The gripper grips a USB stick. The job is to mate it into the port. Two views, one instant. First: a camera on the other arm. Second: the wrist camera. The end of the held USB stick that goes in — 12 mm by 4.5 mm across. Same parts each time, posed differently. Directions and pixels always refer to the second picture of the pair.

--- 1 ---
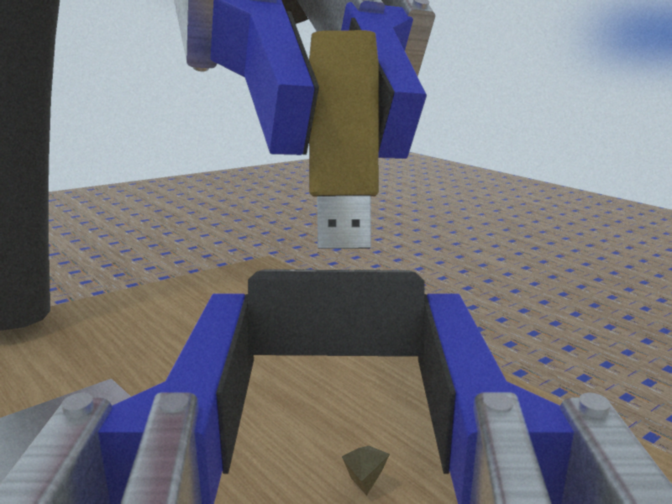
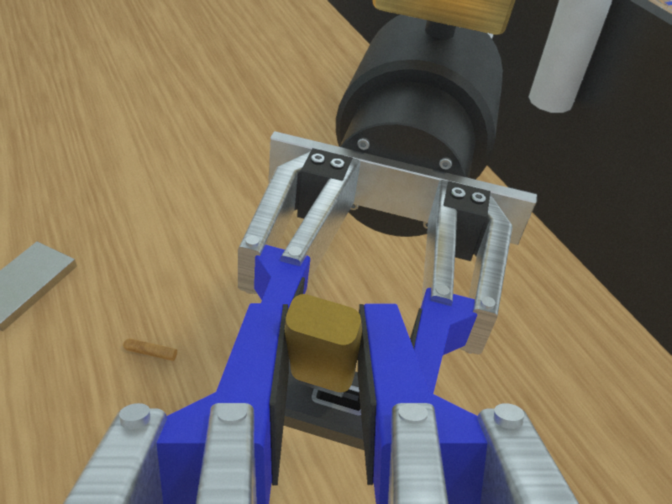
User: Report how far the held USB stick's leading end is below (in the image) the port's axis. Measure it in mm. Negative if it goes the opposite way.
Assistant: -2.4

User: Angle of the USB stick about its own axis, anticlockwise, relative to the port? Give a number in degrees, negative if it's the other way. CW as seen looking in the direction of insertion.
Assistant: -0.6

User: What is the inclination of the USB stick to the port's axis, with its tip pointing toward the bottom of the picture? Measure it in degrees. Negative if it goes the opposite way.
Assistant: 0.7

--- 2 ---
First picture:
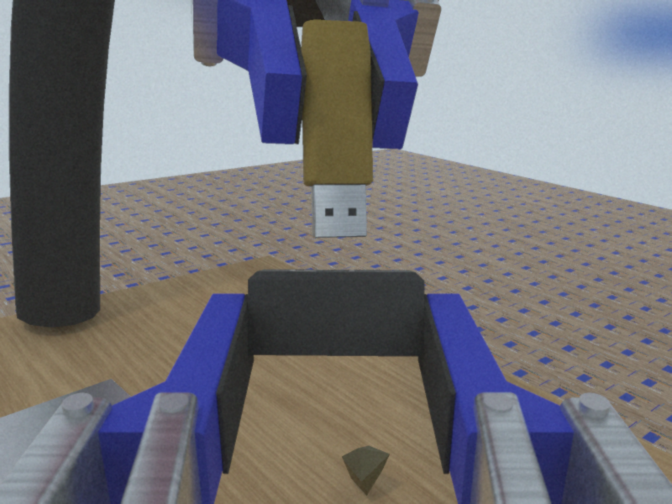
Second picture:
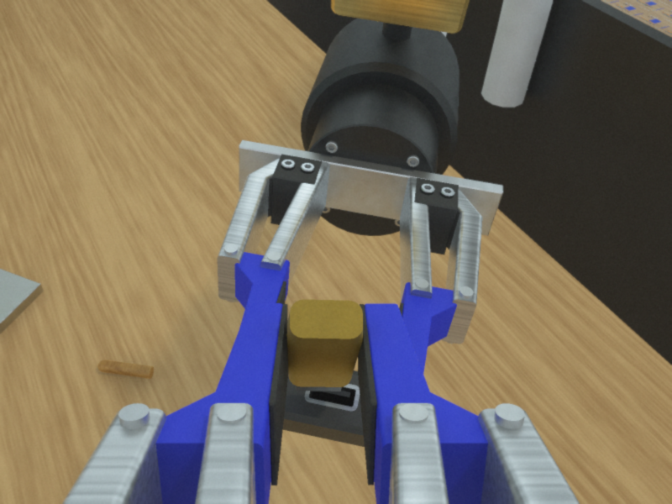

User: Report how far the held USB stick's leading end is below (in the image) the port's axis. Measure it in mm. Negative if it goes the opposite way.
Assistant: -1.0

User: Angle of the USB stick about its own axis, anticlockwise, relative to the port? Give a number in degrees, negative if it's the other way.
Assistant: 11.4

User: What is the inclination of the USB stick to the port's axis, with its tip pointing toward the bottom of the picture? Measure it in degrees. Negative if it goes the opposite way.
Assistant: 0.1

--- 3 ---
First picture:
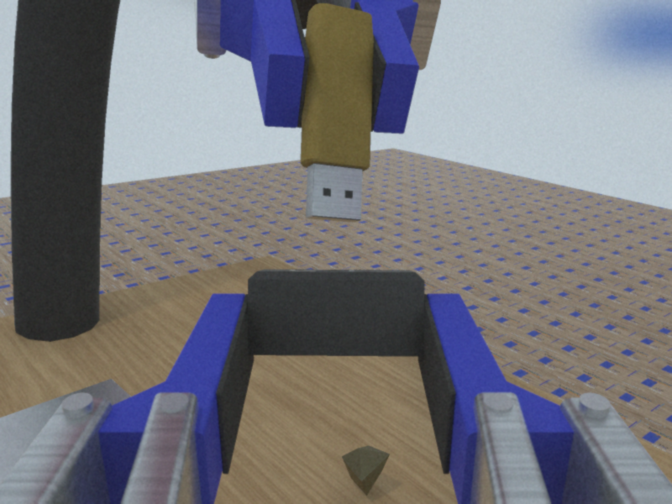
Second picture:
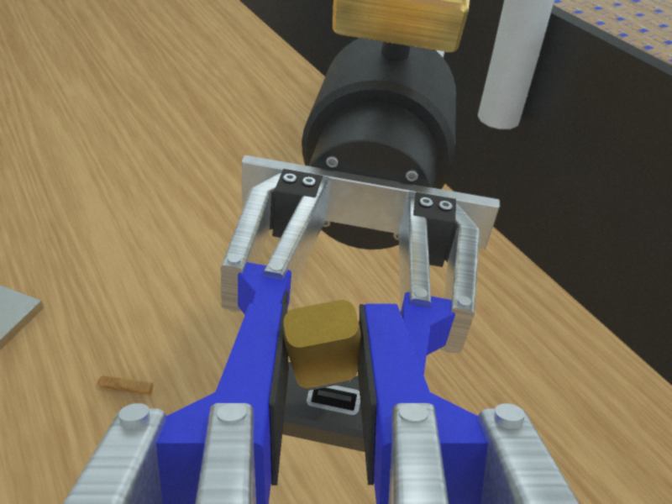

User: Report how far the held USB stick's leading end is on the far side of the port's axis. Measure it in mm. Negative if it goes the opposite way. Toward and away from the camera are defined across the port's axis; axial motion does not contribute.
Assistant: 1.8

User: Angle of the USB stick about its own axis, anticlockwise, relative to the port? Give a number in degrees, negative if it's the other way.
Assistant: 22.6

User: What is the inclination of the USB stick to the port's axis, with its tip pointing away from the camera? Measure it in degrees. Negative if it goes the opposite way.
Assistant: 4.6

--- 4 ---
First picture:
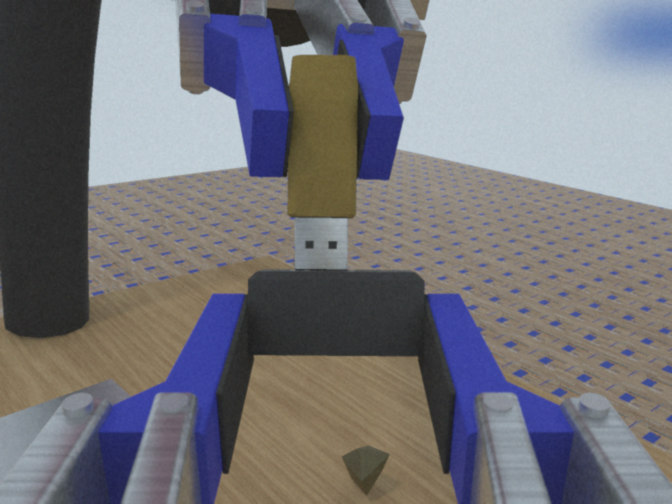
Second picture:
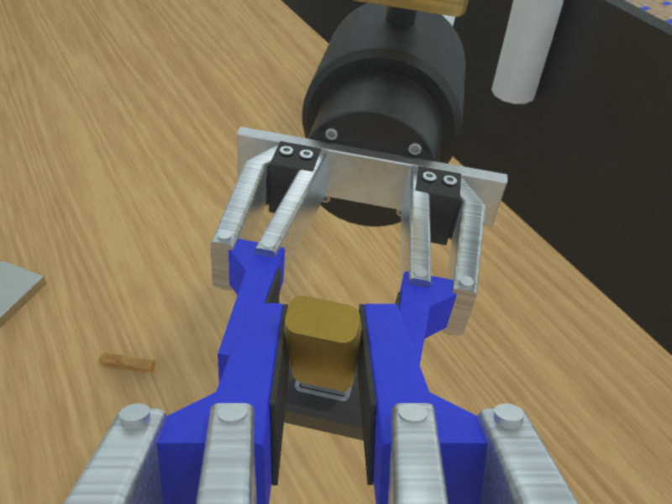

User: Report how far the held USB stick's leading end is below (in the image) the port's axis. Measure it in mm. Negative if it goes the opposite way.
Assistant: 0.1

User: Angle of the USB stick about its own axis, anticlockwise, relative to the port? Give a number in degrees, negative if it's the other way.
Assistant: 0.0

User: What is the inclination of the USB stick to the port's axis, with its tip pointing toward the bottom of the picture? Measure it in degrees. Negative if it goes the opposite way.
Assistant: 0.1

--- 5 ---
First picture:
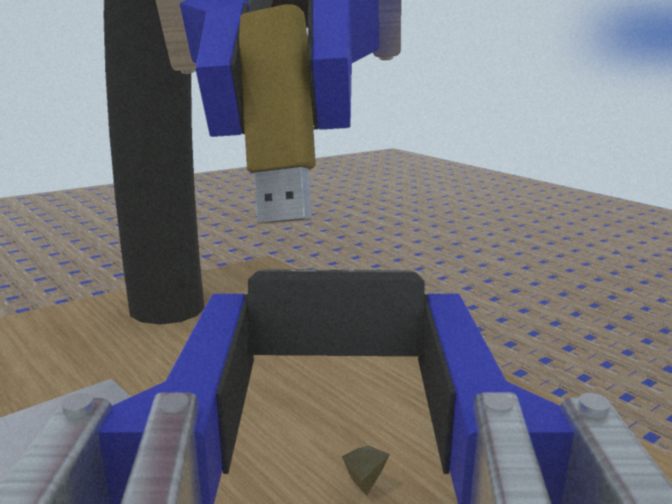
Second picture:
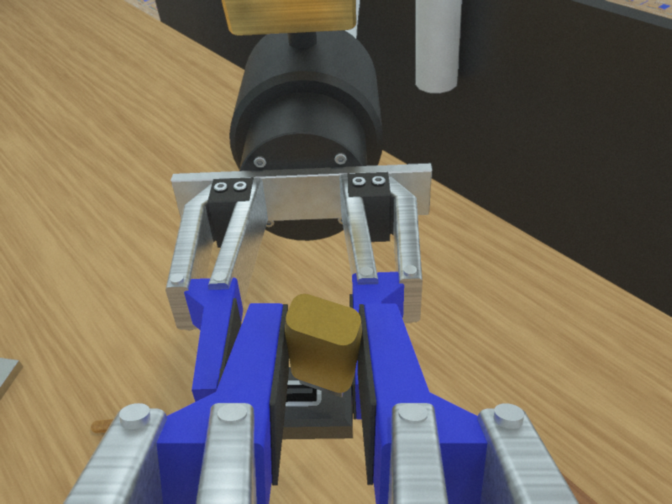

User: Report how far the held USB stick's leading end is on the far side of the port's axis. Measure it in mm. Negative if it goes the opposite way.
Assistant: -3.0

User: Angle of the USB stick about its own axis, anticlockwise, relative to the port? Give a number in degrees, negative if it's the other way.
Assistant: -18.8

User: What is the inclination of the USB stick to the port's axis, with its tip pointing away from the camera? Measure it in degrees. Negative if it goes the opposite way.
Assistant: 2.6
